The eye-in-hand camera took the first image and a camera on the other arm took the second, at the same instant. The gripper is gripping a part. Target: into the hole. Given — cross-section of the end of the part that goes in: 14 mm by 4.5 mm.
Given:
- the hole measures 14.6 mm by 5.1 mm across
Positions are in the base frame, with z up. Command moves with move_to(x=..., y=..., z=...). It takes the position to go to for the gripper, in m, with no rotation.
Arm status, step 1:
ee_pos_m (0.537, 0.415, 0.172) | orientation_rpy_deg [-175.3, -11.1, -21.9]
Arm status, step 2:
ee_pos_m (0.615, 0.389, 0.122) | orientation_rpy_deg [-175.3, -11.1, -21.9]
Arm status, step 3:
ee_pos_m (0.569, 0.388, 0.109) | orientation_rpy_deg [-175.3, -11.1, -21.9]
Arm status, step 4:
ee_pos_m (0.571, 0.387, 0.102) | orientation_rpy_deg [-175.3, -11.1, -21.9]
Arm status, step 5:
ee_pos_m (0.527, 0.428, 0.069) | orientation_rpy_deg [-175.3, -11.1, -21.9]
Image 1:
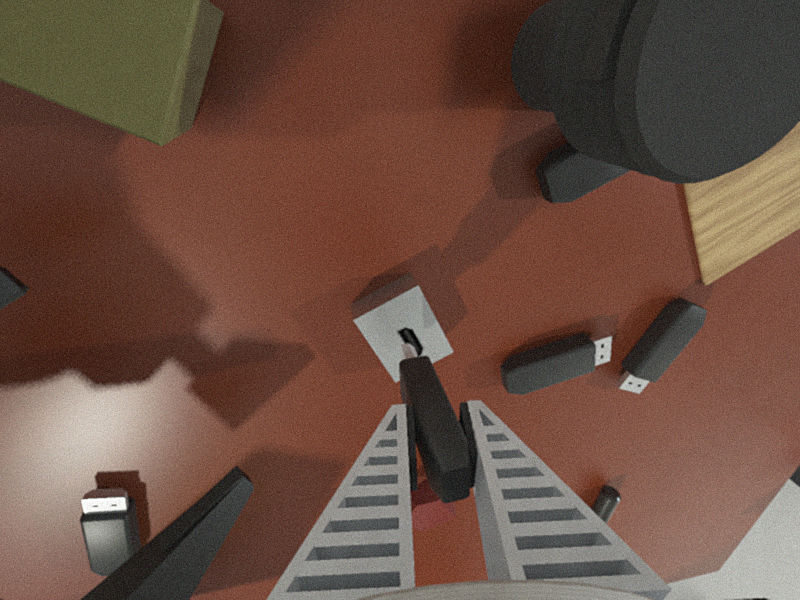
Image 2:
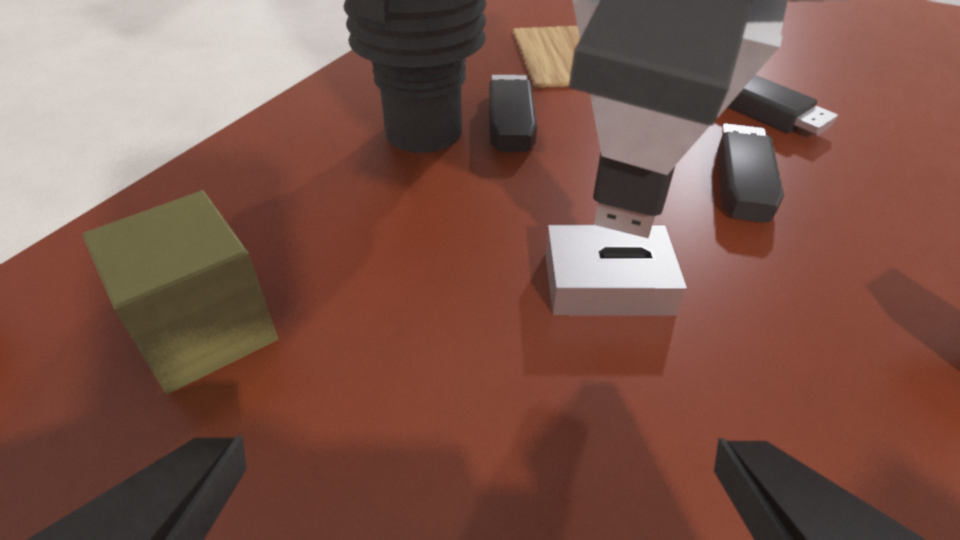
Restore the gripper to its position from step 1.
move_to(x=0.537, y=0.415, z=0.172)
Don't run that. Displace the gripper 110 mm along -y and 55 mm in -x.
move_to(x=0.472, y=0.318, z=0.069)
